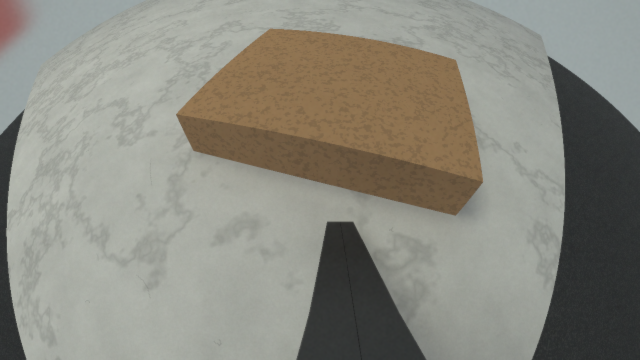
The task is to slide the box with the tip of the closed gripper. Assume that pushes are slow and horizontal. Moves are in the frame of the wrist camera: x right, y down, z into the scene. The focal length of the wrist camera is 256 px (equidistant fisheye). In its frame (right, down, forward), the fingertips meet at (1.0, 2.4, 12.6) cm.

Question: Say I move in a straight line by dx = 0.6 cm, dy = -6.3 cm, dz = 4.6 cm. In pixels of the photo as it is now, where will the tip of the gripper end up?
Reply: (343, 123)

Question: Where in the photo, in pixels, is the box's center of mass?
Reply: (341, 91)

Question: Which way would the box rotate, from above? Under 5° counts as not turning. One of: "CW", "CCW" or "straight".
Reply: straight

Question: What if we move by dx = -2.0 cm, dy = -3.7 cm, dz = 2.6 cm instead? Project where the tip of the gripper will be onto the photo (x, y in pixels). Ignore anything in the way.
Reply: (302, 158)

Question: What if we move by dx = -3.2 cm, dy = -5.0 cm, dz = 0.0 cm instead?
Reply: (275, 129)
